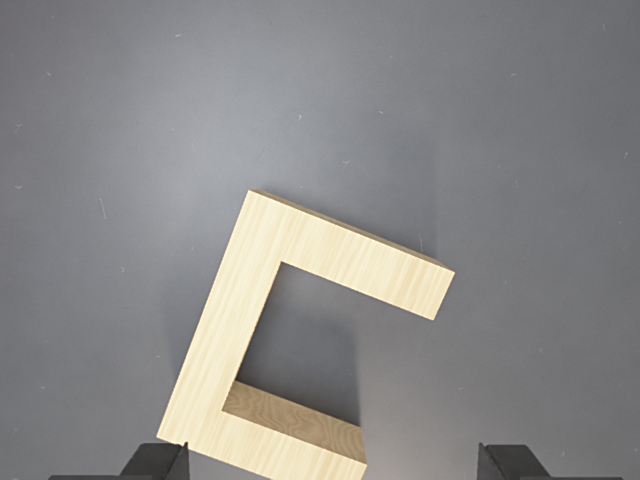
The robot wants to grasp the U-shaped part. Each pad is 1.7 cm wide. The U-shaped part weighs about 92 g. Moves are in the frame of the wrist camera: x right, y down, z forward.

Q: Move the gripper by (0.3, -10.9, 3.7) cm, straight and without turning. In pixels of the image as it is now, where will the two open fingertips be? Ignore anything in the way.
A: (229, 111) and (445, 112)

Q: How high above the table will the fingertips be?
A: 4.0 cm

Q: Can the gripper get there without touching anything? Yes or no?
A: Yes
